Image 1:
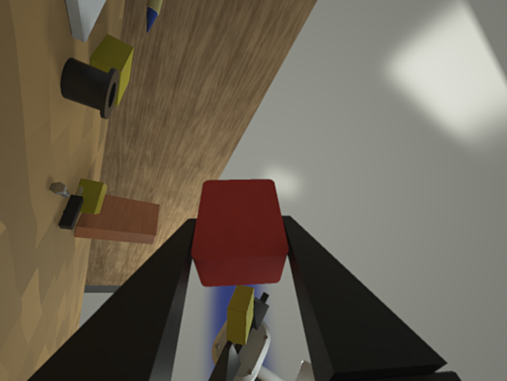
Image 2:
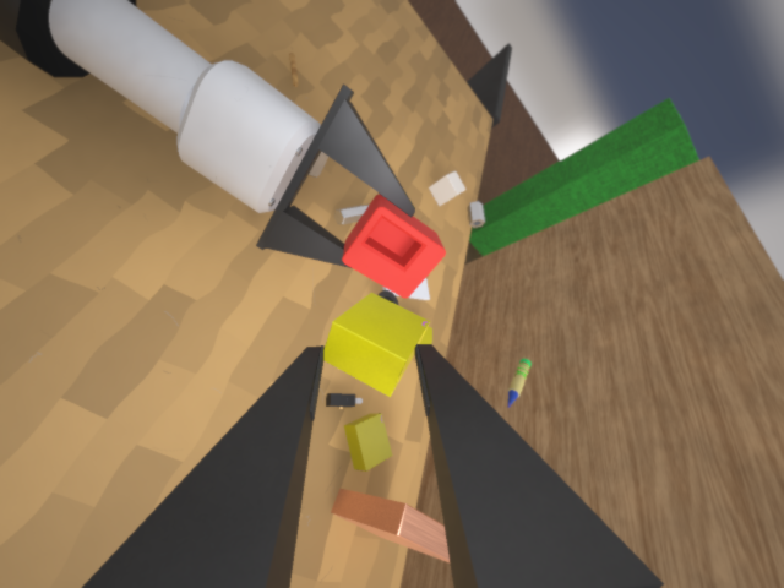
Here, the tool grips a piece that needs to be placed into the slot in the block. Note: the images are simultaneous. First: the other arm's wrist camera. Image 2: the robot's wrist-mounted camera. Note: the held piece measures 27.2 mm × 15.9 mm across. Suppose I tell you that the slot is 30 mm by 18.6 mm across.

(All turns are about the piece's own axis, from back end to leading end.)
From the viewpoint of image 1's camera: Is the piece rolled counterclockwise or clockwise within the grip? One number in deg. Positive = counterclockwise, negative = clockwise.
+20.0
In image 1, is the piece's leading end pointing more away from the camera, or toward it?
toward
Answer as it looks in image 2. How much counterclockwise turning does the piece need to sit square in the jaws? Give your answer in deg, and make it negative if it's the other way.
+20.0
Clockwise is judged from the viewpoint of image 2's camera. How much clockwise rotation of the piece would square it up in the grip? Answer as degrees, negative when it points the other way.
-20.0
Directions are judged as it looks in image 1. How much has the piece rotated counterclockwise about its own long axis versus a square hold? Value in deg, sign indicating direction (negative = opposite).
+20.0
